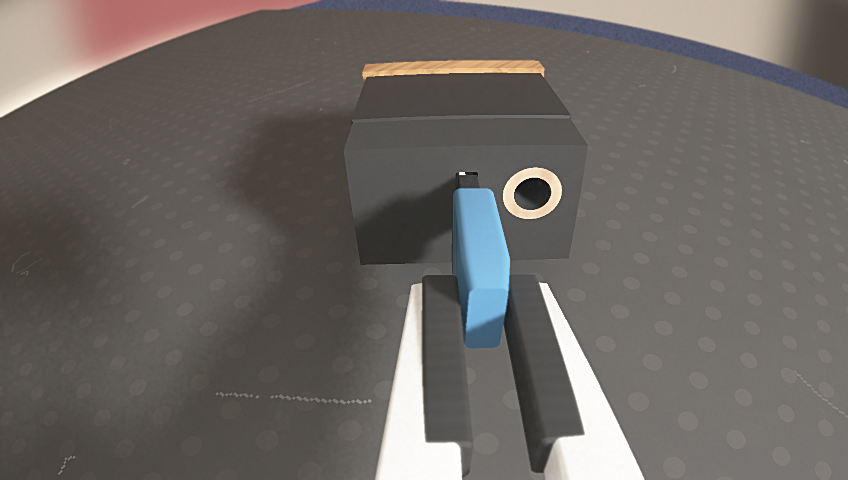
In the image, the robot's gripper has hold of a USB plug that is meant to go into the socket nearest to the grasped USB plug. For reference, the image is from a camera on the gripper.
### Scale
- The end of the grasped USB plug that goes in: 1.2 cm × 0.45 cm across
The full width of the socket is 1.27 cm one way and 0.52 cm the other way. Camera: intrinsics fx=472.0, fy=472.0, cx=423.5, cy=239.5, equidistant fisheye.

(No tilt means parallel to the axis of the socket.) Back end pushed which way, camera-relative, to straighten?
Away from the camera.
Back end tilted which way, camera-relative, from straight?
Toward the camera.
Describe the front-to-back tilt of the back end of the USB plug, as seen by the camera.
Leaning toward the camera
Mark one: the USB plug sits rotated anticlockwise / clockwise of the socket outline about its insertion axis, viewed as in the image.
clockwise
